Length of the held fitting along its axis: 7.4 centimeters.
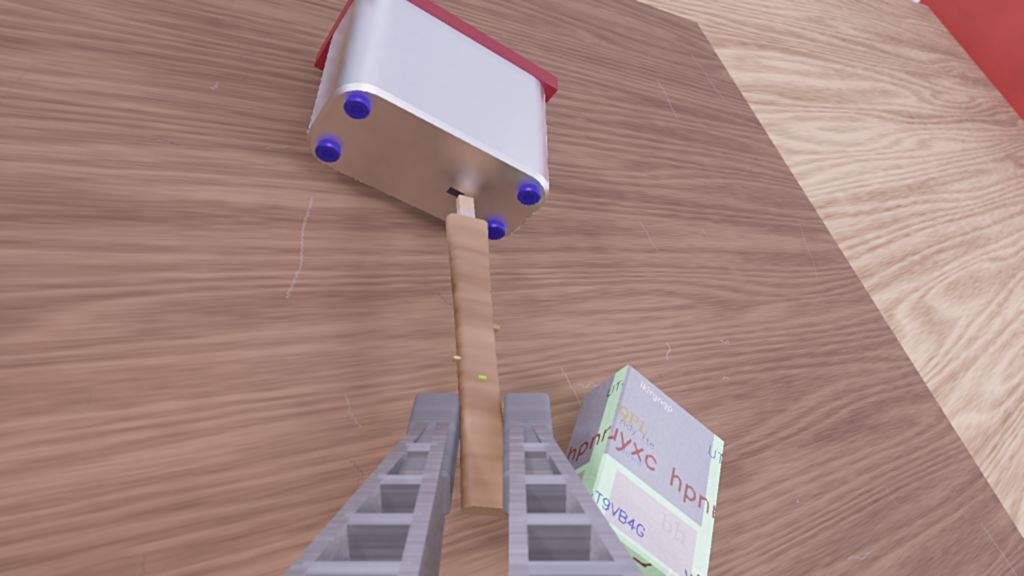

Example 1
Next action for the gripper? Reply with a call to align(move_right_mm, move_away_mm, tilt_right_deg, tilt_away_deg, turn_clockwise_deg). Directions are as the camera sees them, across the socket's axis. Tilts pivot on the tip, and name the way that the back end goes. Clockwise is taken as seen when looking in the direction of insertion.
align(-2.2, -1.3, -6, -3, 10)
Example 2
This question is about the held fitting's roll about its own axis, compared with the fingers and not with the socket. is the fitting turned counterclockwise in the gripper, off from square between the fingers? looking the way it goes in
no
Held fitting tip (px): (464, 198)
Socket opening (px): (455, 193)
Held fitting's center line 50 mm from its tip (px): (479, 390)
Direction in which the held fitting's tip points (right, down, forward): [-0.09, -0.80, 0.59]
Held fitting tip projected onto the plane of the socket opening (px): (464, 197)
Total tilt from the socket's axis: 6 degrees
